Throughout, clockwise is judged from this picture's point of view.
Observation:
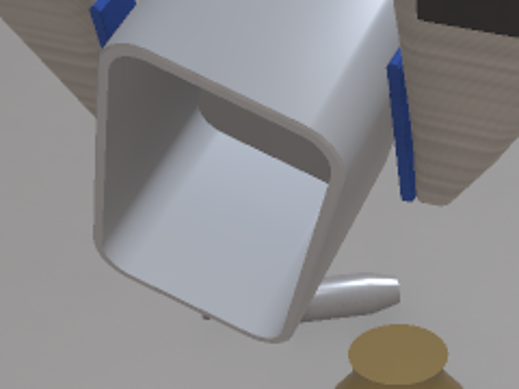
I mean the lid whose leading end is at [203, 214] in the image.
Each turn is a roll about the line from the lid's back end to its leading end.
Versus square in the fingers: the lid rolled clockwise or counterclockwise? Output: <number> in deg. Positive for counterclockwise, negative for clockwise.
-21
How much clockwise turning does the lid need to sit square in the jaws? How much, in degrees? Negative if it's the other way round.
-21
